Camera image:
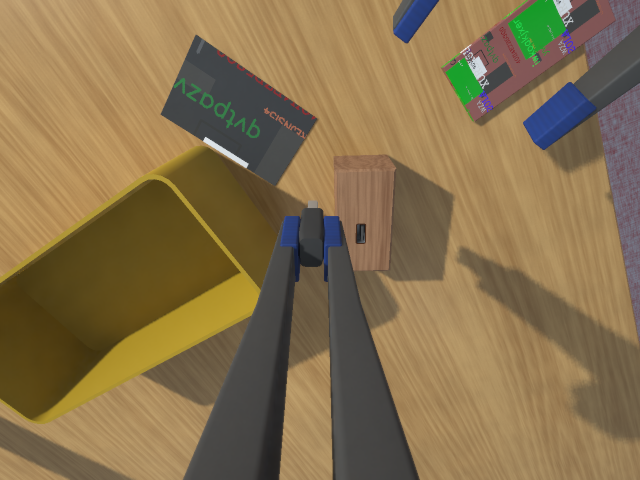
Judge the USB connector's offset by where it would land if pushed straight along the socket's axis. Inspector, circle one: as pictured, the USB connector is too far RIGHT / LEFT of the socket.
Left

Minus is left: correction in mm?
25.0 mm

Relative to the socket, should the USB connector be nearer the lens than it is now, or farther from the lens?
Farther
